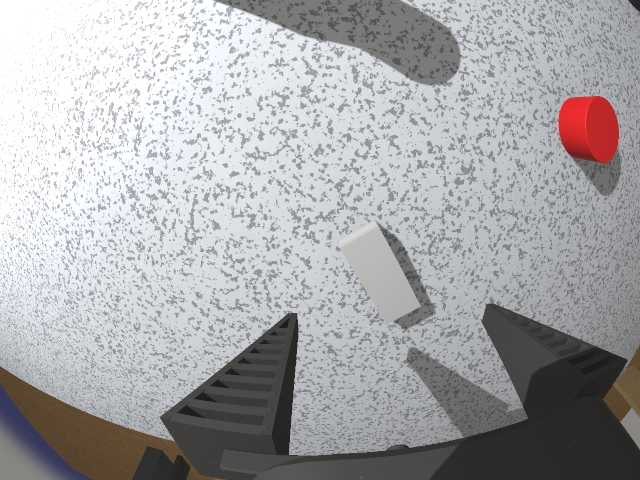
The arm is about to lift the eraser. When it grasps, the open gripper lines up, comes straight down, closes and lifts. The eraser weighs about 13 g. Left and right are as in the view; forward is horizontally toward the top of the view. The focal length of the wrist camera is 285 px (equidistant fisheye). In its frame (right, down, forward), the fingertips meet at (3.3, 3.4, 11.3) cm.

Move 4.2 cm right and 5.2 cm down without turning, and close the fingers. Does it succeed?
No.

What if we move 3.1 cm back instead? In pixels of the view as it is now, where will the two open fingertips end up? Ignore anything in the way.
(300, 374) and (466, 362)

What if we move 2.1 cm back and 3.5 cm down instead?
(304, 315) and (448, 309)

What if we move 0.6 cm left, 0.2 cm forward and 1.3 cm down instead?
(286, 302) and (462, 296)

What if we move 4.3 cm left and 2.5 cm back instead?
(213, 360) and (389, 363)

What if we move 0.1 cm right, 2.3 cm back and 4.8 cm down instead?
(307, 307) and (442, 302)

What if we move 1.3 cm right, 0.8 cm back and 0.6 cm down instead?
(328, 328) and (494, 316)
